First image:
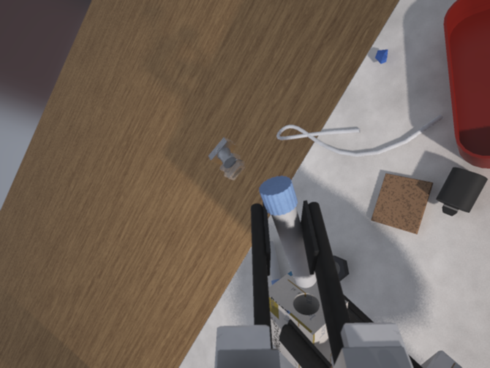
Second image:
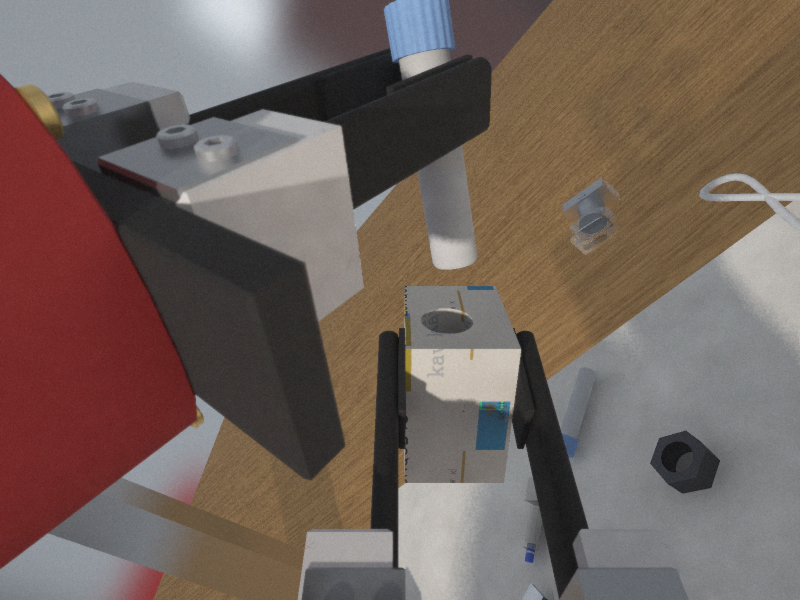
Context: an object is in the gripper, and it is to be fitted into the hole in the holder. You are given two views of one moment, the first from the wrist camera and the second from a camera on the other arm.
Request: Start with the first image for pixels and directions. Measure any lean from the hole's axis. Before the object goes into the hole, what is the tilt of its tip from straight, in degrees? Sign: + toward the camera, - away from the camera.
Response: -3°
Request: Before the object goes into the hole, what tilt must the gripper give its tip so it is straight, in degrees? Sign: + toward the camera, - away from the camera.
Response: +3°
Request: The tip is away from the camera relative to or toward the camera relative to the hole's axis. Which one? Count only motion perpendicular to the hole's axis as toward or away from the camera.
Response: away
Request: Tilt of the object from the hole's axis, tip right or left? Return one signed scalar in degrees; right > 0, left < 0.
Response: 13
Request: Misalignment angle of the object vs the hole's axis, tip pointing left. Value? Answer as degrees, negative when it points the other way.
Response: -13
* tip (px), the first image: (306, 279)
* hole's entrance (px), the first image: (306, 303)
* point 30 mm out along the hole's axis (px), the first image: (306, 263)
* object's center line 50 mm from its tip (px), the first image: (281, 204)
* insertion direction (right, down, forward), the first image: [0.10, 0.86, 0.50]
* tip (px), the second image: (455, 263)
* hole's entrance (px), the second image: (447, 320)
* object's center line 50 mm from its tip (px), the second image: (423, 52)
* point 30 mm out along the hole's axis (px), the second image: (452, 212)
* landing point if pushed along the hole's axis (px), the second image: (452, 317)
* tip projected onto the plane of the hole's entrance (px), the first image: (306, 300)
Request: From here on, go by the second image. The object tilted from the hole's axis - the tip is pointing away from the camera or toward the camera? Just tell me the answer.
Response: toward
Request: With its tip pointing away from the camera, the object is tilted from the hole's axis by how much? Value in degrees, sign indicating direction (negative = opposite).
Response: -7
